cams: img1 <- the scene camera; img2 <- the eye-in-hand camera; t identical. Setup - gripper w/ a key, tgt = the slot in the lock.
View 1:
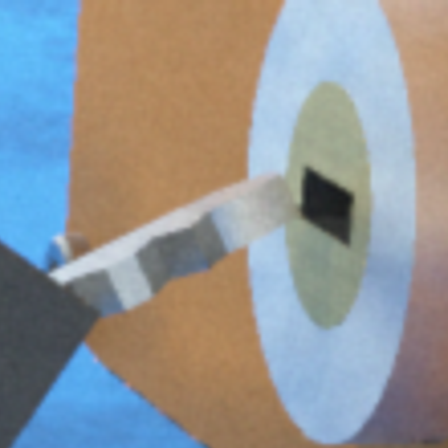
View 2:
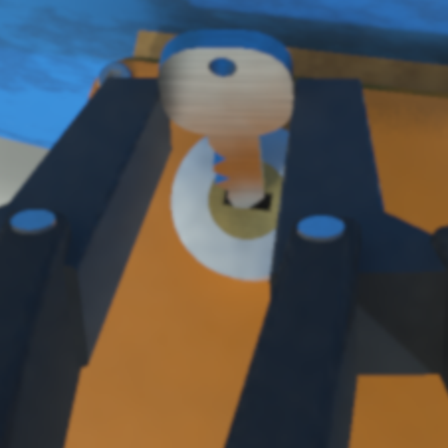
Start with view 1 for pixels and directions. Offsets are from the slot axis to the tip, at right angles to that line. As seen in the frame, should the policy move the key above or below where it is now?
Below

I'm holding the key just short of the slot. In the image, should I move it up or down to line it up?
down

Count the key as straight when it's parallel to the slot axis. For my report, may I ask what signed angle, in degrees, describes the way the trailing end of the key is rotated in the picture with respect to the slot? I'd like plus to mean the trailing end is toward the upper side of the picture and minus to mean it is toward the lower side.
-26°

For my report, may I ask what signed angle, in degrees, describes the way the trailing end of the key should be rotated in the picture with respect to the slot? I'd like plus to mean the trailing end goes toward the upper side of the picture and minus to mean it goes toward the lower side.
+26°

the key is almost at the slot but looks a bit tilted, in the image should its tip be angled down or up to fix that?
its tip should be angled down.

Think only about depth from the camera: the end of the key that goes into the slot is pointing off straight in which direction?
Toward the camera

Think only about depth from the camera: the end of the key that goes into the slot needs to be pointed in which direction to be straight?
Away from the camera
